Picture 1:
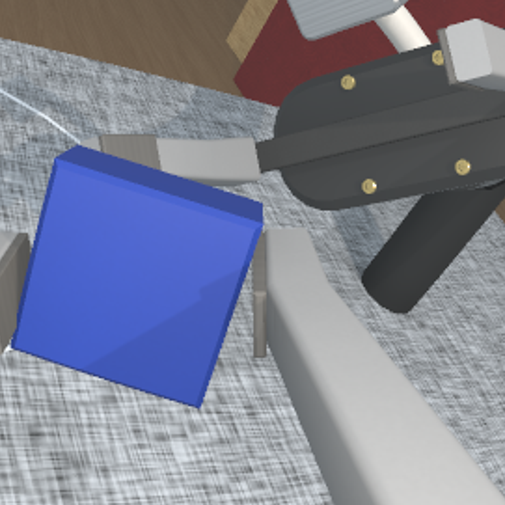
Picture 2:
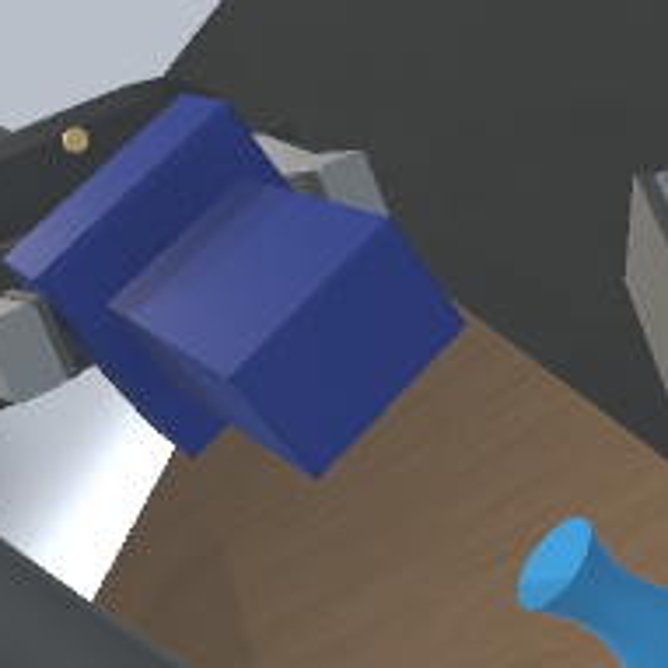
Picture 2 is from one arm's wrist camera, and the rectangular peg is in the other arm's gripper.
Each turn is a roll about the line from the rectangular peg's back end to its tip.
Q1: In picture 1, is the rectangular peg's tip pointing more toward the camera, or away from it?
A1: away

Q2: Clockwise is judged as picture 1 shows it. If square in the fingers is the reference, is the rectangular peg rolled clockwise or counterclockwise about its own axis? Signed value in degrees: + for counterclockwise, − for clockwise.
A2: -19

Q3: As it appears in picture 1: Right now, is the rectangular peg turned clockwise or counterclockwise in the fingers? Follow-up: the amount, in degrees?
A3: clockwise, 19°
